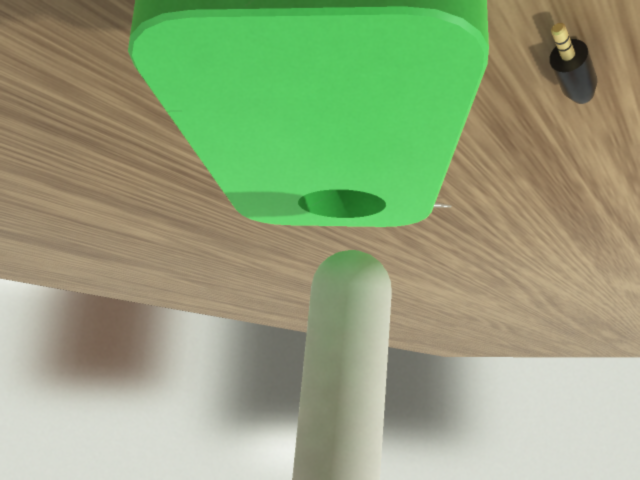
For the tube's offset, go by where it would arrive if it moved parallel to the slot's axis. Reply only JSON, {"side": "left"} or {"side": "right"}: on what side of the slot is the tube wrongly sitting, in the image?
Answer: {"side": "right"}
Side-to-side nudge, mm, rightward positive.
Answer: -2.7 mm
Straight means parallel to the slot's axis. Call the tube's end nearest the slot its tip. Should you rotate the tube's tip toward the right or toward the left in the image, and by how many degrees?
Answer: Toward the left, 3.0°
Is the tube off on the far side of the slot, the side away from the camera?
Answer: No
